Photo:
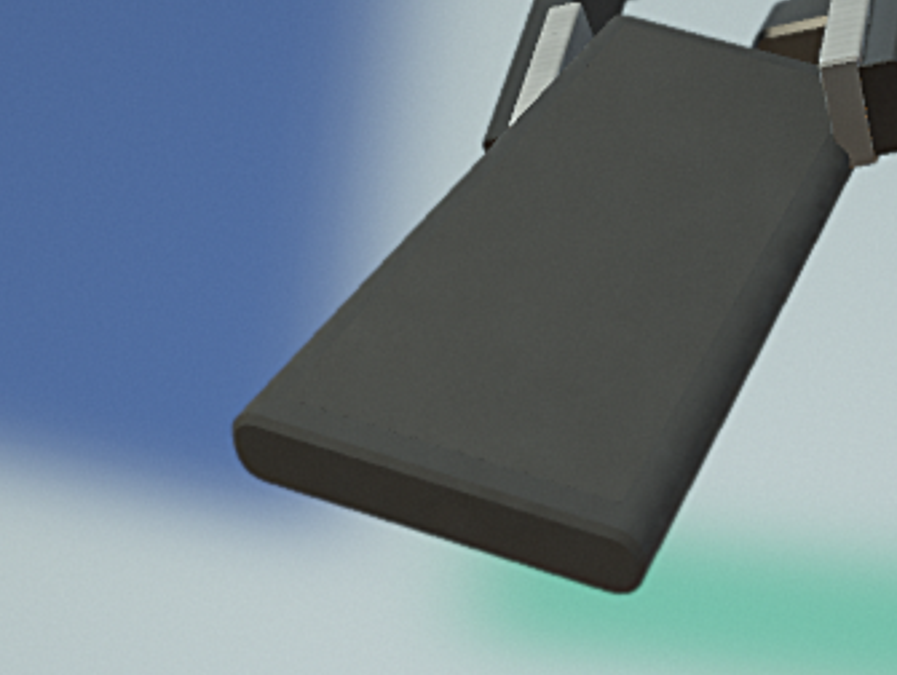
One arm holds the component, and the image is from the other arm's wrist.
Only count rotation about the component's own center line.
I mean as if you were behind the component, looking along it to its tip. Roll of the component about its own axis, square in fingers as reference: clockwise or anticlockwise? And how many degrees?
anticlockwise, 23°

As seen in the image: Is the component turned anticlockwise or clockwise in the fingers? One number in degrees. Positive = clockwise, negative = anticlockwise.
23
